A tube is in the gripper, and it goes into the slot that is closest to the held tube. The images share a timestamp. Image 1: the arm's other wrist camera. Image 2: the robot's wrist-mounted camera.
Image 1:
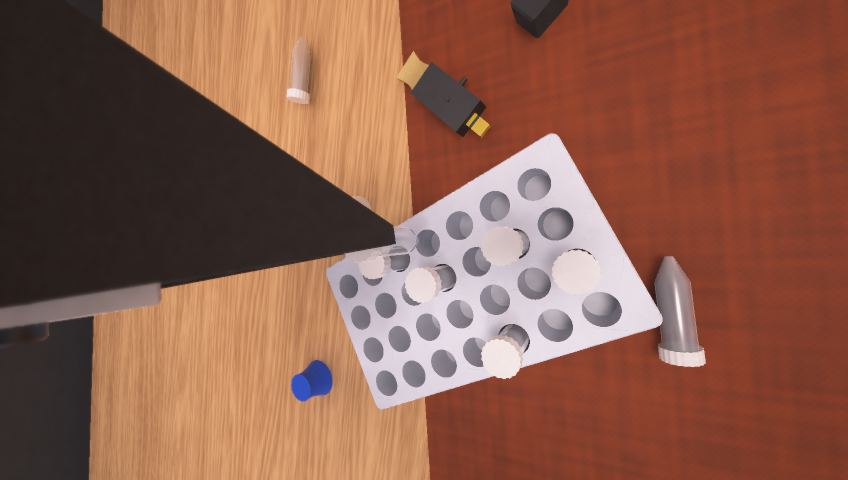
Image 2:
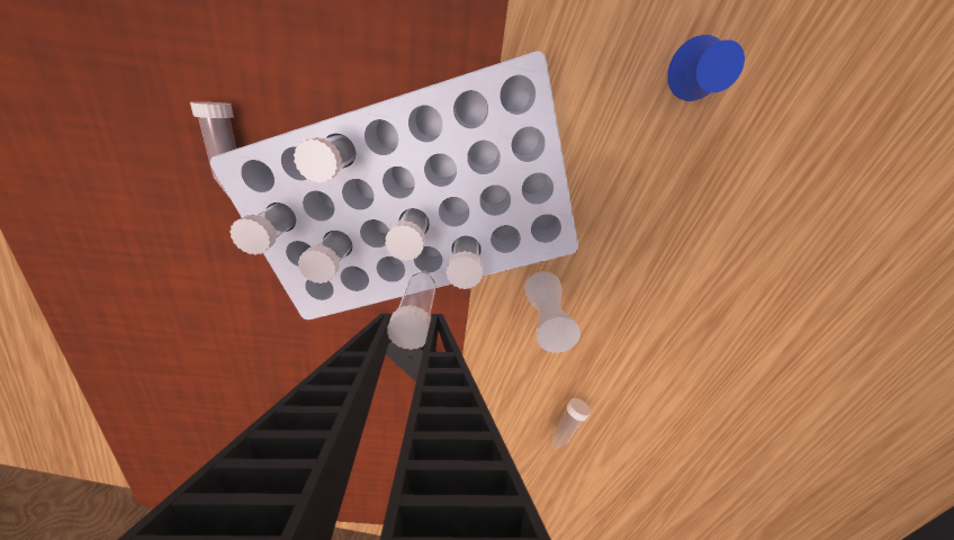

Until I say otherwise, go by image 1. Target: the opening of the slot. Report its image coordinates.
(427, 243)
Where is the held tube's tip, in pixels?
(416, 240)
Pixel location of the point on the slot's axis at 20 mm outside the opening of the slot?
(406, 244)
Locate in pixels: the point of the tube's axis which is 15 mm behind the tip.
(398, 240)
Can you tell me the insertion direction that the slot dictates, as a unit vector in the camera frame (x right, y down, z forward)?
[0.46, -0.03, 0.89]
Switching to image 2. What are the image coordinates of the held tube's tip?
(425, 273)
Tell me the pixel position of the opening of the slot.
(428, 259)
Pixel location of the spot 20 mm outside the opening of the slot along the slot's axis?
(421, 280)
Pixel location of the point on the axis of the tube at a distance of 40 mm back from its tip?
(409, 330)
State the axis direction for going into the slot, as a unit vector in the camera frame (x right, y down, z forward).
[0.00, -0.45, 0.89]
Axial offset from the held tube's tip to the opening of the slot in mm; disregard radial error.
10.8 mm
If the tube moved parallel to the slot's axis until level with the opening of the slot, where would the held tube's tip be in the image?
(428, 262)
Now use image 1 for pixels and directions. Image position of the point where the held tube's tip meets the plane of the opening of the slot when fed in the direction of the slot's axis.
(427, 239)
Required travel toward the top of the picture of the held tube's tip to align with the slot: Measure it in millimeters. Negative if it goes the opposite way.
-1.6
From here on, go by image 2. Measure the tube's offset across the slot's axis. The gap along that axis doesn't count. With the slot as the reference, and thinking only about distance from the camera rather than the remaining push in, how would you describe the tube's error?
Further from the camera than the target
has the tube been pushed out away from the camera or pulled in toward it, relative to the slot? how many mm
pushed out away from the camera, 1.5 mm
